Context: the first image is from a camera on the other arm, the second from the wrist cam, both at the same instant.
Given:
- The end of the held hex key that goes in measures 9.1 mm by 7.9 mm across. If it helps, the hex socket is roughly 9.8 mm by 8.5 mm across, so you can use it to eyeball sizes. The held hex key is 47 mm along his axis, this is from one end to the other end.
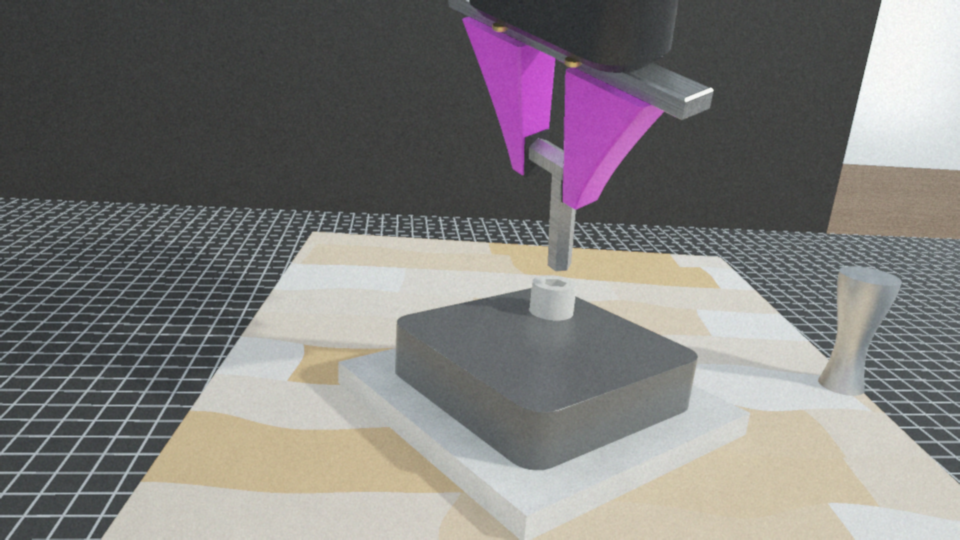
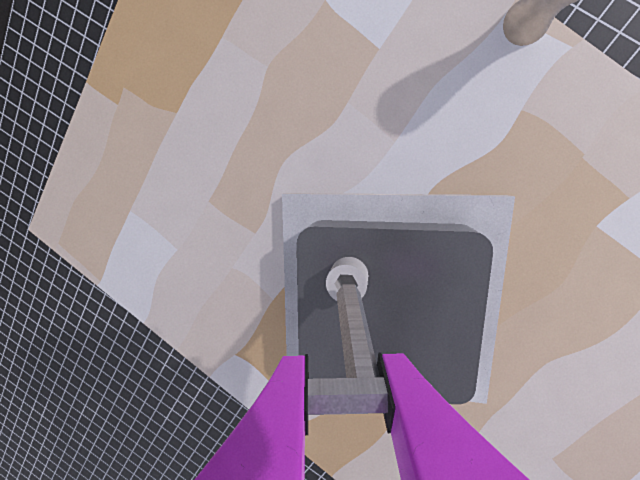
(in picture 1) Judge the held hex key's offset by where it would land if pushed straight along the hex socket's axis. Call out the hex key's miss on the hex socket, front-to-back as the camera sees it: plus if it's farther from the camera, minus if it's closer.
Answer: -1.2 mm

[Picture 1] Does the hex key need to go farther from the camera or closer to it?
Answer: Farther from the camera, by 1.2 mm.

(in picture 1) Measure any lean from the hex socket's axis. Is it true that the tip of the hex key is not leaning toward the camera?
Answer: Yes

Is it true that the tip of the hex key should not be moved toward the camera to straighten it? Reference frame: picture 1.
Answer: No

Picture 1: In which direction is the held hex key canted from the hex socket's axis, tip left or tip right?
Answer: Right

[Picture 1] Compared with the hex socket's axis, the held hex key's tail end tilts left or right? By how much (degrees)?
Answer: 2.1 degrees left

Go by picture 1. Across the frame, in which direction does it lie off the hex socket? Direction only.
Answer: right
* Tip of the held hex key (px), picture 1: (559, 265)
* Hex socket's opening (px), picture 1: (554, 282)
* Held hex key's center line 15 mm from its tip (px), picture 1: (561, 232)
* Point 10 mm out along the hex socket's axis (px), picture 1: (557, 257)
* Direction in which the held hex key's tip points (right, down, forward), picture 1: [0.01, 0.77, 0.63]
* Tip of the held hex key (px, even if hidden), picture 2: (348, 292)
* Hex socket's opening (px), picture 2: (346, 284)
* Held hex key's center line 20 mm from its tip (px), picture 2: (354, 331)
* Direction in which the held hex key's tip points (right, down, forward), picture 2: [-0.02, -0.47, 0.88]
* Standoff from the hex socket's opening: 7.3 mm
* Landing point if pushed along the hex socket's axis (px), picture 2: (350, 285)
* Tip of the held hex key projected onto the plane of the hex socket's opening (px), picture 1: (557, 284)

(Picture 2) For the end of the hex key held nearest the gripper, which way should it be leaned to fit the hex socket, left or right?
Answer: left

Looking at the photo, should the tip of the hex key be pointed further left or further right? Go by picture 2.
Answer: It should be pointed further right.

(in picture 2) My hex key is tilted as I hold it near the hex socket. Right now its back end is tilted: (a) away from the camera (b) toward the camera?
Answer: a

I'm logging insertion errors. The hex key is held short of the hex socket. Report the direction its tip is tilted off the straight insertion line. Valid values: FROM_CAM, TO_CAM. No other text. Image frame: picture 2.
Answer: TO_CAM
